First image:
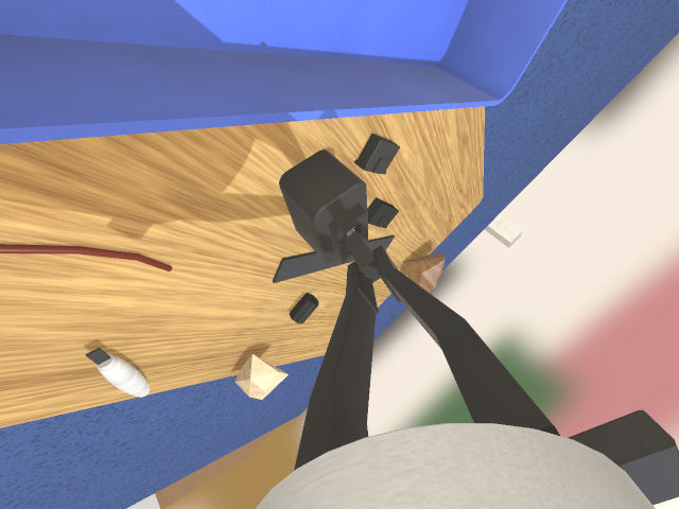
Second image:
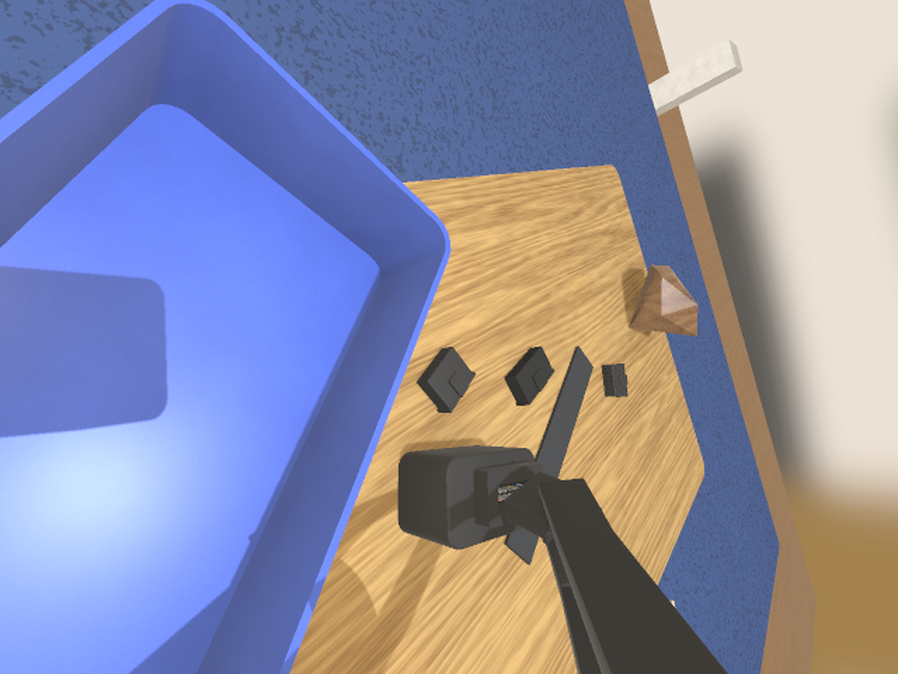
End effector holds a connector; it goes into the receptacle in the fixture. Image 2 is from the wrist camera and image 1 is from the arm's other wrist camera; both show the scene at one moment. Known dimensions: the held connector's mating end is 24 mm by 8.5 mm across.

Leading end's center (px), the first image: (357, 242)
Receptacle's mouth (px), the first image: (354, 240)
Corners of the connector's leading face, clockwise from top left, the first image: (343, 239), (356, 230), (371, 245), (359, 253)
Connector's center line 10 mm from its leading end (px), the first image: (366, 256)
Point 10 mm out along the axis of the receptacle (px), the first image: (366, 251)
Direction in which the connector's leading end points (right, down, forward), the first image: [-0.42, -0.78, 0.47]
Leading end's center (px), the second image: (523, 493)
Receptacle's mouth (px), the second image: (518, 493)
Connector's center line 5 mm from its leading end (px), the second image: (533, 498)
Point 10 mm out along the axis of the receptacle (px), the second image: (538, 496)
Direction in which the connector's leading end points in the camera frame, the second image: [-0.66, -0.08, 0.75]
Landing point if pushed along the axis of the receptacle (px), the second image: (517, 493)
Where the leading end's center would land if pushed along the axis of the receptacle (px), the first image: (354, 239)
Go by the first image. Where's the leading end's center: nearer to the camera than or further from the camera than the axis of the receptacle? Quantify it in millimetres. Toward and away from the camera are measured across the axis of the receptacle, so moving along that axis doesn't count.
0.2 mm nearer
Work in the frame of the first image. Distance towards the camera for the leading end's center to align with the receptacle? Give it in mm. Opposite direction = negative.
-0.2
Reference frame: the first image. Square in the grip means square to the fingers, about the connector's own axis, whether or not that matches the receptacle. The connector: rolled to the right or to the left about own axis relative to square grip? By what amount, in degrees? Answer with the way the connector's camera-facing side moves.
0.6 deg right
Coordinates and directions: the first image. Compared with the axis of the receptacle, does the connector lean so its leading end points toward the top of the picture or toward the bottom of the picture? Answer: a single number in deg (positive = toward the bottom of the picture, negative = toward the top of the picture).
-12.7
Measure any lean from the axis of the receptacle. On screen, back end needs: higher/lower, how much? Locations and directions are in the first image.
Higher, 12.7°
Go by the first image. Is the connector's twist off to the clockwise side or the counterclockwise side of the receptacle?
counterclockwise
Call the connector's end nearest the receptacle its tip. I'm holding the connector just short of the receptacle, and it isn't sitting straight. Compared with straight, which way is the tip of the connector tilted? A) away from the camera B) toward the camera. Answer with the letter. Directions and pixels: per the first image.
A
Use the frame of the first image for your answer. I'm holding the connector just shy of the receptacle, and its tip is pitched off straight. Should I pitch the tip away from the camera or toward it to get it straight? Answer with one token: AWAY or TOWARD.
TOWARD
